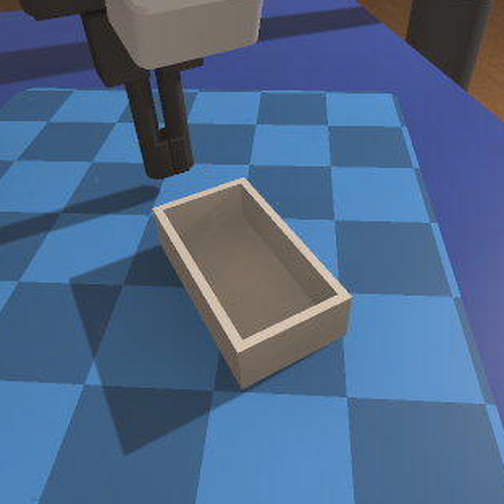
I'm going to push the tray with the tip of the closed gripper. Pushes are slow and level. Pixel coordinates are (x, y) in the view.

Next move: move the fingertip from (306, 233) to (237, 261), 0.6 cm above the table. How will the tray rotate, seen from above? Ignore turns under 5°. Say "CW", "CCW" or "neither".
CCW
